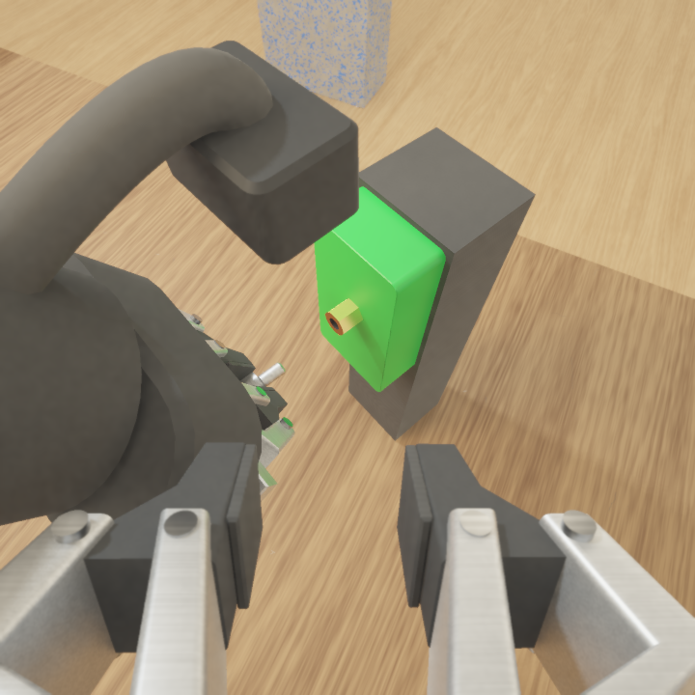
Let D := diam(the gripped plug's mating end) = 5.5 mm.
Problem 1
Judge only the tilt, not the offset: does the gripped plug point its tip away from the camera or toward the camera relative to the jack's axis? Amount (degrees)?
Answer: Toward, 4°
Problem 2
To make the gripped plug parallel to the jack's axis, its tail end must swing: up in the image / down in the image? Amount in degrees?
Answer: 0°
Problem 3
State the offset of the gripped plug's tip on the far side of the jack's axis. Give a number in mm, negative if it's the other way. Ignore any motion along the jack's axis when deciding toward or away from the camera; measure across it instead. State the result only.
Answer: -2
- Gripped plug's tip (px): (282, 366)
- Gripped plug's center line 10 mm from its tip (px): (262, 381)
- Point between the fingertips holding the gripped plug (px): (247, 396)
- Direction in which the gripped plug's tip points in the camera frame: [0.77, -0.58, 0.27]
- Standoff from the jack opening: 30 mm
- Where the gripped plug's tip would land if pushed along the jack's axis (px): (338, 326)
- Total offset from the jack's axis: 3 mm
